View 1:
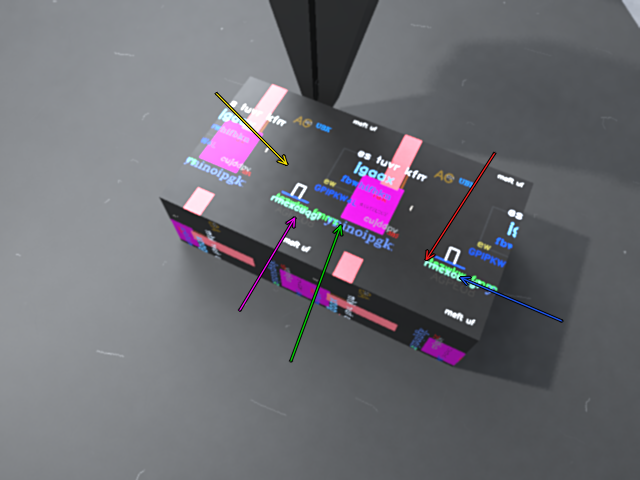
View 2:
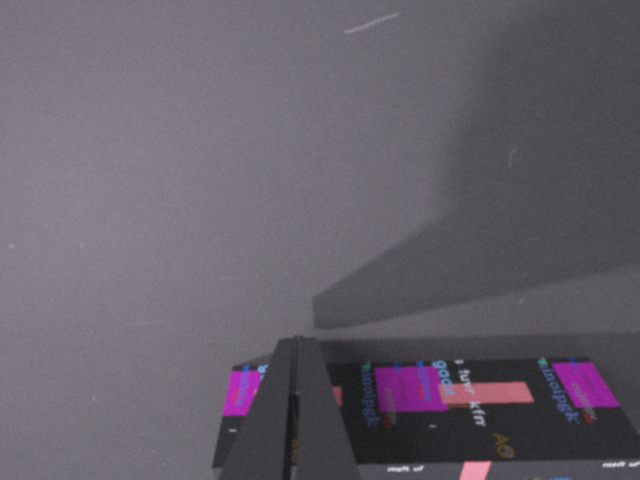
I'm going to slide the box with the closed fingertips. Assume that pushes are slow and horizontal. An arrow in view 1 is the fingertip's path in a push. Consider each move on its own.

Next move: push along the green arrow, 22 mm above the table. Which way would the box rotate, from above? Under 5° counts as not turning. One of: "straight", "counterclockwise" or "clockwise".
straight

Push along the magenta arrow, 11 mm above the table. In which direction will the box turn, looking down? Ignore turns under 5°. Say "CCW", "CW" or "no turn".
CW

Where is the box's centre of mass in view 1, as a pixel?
(345, 213)

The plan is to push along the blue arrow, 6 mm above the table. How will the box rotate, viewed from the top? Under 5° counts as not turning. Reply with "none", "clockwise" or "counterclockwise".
none

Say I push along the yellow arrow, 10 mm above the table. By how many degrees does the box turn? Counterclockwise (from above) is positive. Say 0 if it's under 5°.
0
